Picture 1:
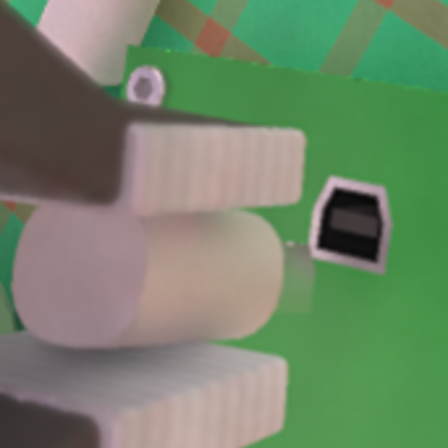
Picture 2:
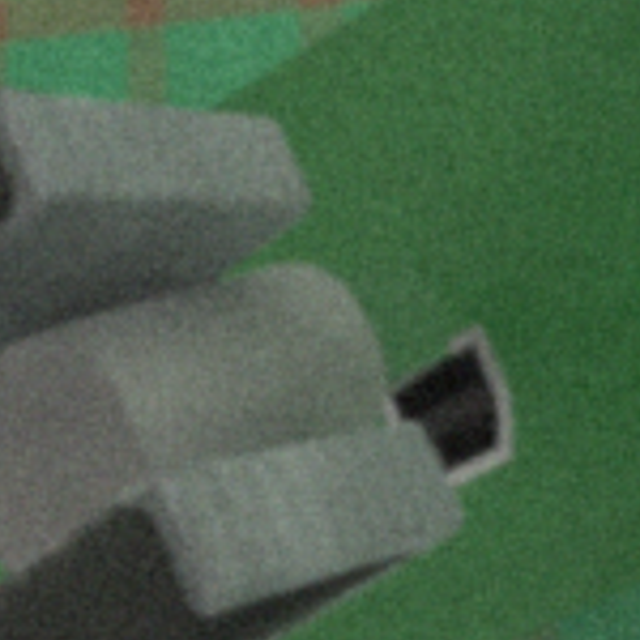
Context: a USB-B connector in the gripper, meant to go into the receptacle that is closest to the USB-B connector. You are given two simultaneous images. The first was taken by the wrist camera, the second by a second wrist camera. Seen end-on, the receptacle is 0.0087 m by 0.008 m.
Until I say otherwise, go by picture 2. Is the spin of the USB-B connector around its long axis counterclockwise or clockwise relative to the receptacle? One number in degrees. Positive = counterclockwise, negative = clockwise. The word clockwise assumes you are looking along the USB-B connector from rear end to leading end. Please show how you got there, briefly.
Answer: Across its leading end, its midline runs from (373, 285) to (424, 372)
Matched to the receptacle, that would run from (376, 283) to (421, 374)
So it's rolled about 5° counterclockwise
Answer: 5

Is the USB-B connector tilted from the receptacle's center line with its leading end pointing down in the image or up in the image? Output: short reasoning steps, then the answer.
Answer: Leading end at (398, 329)
30 mm back along its center line: (100, 442)
If it were straight, that would be at (93, 358)
The difference has a component of 83.9 px down in the image
At about 18.51 px/mm, that's 83.9 / 18.51 = 4.5 mm
Its rear end leans asin(4.5 / 30) = 9° that way, so its leading end points up in the image
Answer: Up

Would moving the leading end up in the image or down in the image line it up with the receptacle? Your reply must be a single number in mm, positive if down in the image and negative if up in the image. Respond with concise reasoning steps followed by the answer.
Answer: Leading end at (398, 329), receptacle at (449, 414)
Gap along the axis ≈ 7.6 mm
Pushed straight in, it lands at (454, 323)
Its miss has a component of 88.8 px up in the image
Scale that way ≈ 13.23 px/mm
Offset = 88.8 / 13.23 = 6.7 mm
Answer: 6.7

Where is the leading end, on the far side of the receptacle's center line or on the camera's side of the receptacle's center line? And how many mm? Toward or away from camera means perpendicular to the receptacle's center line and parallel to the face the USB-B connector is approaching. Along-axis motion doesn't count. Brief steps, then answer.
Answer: Picture 2: leading end at (398, 329), receptacle at (449, 414)
Picture 1: leading end at (284, 274), receptacle at (351, 223)
Let g be the gap along the axis, d the offset away from picture 2's camera, and s the offset downward in picture 2
s ≈ -6.7 mm
In picture 2 it looks 2.5 mm out along the axis: 0.53 g + 0.85 d + 0.04 s = 2.5
In picture 1 it looks 8.1 mm out along the axis: 0.51 g - 0.71 d - 0.48 s = 8.1
Solving: g = 7.6 mm, d = -1.5 mm
Answer: Camera's side, 1.5 mm

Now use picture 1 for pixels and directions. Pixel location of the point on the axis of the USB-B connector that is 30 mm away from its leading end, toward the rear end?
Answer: (111, 269)

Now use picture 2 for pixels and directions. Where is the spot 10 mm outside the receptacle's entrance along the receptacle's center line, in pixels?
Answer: (374, 428)

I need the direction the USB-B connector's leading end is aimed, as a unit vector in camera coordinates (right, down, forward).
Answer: [0.40, -0.09, 0.91]

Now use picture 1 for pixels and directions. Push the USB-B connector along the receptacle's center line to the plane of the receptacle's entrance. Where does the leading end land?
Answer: (320, 267)

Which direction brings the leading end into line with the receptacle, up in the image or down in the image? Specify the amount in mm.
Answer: Up, 4.6 mm

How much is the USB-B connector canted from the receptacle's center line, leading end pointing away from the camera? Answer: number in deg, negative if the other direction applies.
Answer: 6

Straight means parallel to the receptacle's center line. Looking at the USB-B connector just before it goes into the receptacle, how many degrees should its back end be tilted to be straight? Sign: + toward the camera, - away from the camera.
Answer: -6°
